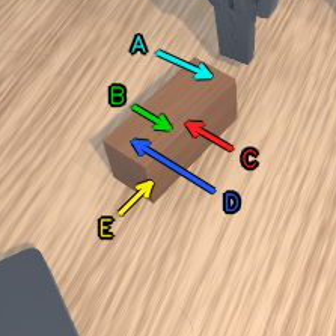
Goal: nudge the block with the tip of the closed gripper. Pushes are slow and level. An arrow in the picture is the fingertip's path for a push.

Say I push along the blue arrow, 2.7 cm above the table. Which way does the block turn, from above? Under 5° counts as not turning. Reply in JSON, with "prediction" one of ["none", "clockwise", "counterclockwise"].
{"prediction": "clockwise"}
